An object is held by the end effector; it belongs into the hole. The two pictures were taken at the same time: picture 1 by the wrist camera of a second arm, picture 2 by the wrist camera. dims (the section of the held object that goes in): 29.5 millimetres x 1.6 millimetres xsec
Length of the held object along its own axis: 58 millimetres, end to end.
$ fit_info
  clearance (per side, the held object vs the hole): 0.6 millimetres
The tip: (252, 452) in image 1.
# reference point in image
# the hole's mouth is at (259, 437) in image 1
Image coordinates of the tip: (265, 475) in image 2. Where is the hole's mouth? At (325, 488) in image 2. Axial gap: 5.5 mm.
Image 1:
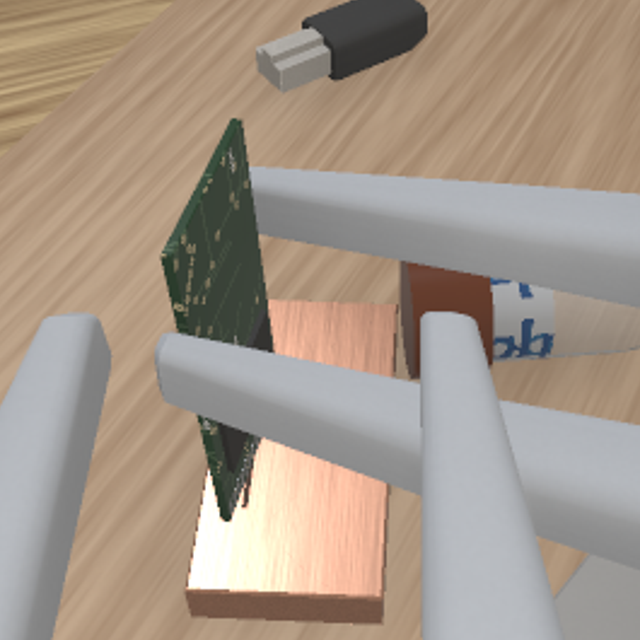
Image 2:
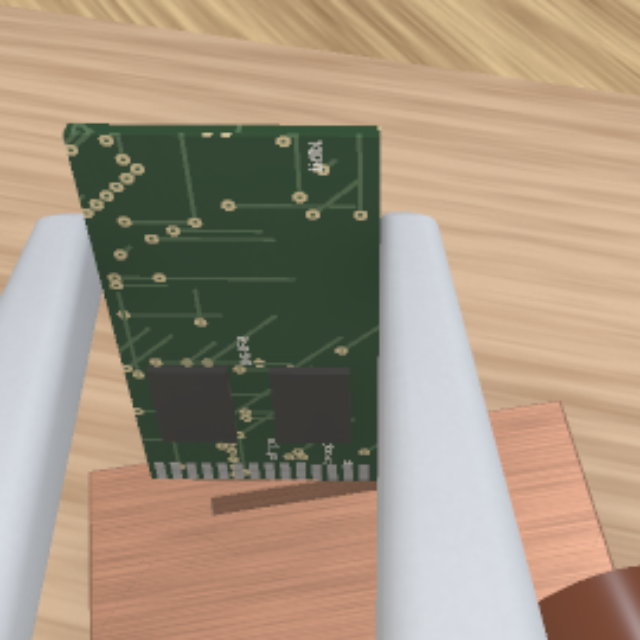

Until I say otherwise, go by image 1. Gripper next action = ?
Swing the object's back end 2.1 deg toward the camera, pivoting on its tip. Twist it 9.9 deg counterclockwise, as seen from its back end. Move the object 1.7 mm right and 7.3 mm away from the camera. Then push it straight in.
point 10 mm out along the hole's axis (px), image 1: (255, 402)
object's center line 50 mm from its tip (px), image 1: (212, 229)
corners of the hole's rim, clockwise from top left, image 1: (261, 372), (276, 373), (257, 509), (241, 508)
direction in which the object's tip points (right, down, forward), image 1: [0.02, 0.66, 0.75]
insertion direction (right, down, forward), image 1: [-0.01, 0.64, 0.77]
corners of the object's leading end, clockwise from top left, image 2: (153, 469), (379, 471), (379, 482), (151, 479)
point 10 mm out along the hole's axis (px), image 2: (320, 448)
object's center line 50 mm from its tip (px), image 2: (230, 193)
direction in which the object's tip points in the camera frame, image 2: [0.00, 0.67, 0.74]
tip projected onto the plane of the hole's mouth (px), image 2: (269, 497)
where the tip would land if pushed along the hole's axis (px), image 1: (254, 471)
